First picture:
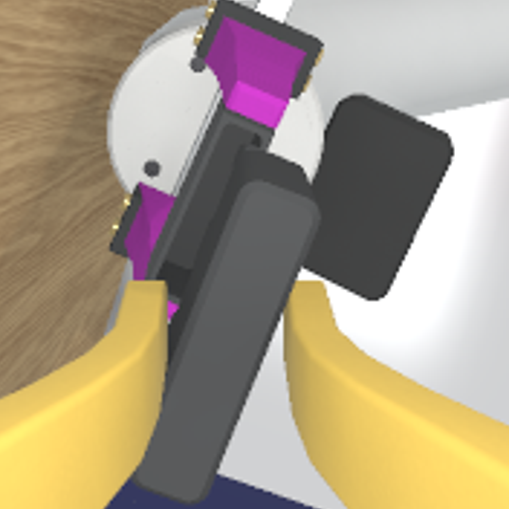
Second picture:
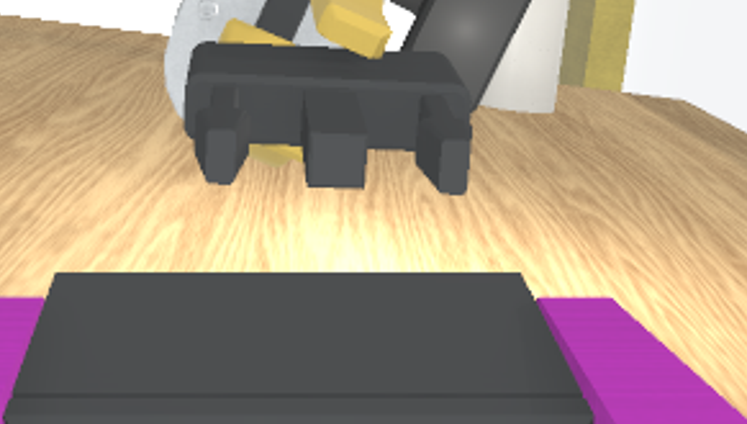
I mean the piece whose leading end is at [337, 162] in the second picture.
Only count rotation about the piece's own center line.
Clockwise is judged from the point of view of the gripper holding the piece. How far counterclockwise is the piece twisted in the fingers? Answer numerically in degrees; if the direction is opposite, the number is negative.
-21

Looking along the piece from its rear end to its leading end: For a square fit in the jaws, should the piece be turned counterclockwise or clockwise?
counterclockwise

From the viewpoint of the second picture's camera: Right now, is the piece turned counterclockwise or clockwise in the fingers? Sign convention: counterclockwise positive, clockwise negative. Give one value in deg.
21
